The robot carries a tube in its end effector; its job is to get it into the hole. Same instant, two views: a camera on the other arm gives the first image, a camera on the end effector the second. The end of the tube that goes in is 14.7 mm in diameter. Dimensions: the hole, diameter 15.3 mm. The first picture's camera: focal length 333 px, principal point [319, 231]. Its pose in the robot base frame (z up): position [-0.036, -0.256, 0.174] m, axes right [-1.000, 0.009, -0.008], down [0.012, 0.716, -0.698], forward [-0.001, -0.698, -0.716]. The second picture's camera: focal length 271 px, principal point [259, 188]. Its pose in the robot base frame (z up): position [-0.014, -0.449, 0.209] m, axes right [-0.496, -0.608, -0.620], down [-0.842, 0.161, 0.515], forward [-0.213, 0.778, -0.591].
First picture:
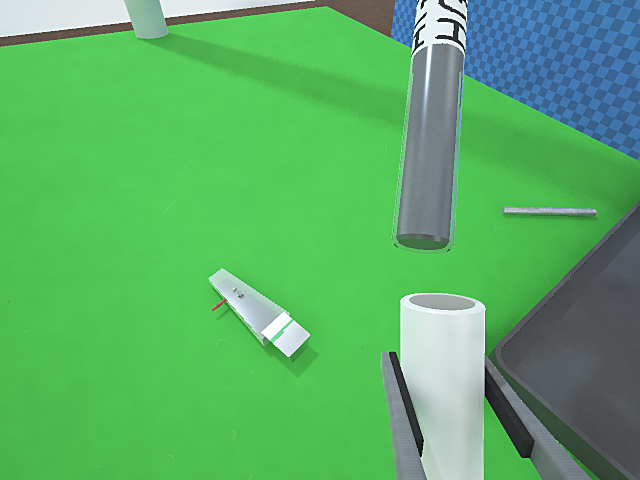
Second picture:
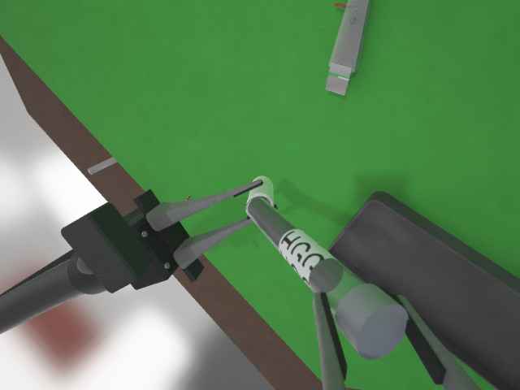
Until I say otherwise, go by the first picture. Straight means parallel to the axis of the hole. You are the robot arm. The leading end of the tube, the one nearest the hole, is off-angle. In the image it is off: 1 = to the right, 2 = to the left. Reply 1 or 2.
2
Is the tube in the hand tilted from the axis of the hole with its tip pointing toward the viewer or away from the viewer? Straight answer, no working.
toward
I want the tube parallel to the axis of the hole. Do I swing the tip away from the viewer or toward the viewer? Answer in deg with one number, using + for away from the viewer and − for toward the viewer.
21
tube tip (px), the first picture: [421, 246]
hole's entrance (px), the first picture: [441, 301]
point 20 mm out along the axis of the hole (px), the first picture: [441, 219]
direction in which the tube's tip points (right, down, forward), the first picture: [-0.16, 0.95, -0.27]
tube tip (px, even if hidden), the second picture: [256, 207]
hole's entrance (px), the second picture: [260, 206]
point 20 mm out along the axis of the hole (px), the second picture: [259, 217]
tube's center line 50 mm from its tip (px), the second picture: [289, 239]
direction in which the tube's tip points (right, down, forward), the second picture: [-0.33, -0.25, 0.91]
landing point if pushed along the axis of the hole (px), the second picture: [257, 200]
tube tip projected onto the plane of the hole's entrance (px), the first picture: [421, 301]
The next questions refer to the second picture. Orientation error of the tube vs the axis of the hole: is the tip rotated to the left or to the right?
left
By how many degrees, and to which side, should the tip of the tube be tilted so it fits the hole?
21° to the right
